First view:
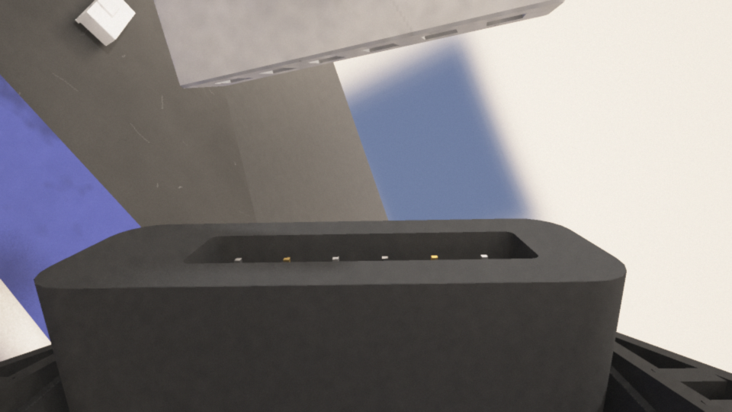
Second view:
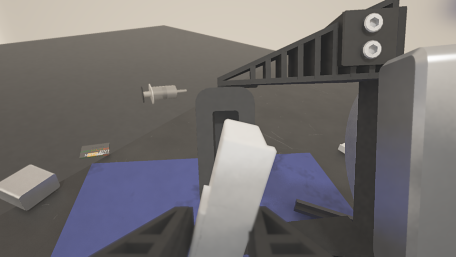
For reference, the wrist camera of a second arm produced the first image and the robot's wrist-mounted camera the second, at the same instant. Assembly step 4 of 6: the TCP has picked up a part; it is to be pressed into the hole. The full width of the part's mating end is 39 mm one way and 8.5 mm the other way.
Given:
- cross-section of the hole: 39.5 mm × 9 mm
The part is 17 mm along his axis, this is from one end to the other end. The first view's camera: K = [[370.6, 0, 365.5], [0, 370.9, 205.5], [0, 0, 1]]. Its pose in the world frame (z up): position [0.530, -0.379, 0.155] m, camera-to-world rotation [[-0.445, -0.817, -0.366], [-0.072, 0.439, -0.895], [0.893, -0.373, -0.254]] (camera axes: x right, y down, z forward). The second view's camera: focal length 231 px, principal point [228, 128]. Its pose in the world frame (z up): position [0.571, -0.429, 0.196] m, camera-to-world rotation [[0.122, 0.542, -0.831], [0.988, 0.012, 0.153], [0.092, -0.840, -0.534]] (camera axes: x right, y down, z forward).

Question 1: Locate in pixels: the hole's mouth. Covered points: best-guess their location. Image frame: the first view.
[359, 246]
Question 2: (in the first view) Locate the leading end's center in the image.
[353, 54]
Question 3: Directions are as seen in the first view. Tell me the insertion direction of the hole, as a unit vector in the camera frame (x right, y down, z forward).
[0.02, 0.97, 0.26]
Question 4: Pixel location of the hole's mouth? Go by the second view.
[227, 166]
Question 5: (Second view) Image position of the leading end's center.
[224, 192]
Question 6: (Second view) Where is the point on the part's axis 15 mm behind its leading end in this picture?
[222, 234]
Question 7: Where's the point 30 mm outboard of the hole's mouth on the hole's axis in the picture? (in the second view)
[220, 207]
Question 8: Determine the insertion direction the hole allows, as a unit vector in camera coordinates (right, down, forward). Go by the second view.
[0.04, -0.14, 0.99]
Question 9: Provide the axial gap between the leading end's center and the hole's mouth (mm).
21.6 mm
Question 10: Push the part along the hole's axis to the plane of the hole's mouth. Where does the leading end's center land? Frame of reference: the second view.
[227, 167]
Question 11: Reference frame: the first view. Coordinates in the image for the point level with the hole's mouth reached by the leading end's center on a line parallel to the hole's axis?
[359, 246]
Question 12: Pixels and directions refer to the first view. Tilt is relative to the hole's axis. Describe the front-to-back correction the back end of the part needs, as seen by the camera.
Leaning away from the camera
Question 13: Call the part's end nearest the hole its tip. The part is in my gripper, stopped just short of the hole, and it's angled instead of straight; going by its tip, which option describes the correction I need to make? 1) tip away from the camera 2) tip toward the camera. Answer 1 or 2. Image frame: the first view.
2
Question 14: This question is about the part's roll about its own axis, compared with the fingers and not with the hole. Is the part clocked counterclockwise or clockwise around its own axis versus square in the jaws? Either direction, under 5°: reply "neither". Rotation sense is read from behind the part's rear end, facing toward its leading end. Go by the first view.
clockwise
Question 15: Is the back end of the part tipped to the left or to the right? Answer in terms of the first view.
left
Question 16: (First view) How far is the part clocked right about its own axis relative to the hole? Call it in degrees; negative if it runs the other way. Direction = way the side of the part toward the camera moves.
-15
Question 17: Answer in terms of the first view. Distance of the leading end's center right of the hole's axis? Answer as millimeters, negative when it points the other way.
-0.1
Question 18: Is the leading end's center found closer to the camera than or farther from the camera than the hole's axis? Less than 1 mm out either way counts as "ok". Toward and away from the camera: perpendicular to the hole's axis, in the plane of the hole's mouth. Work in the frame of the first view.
ok
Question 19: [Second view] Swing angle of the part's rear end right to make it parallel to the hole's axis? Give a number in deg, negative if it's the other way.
-4
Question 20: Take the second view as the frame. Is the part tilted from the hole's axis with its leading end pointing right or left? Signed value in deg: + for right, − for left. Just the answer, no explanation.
-4
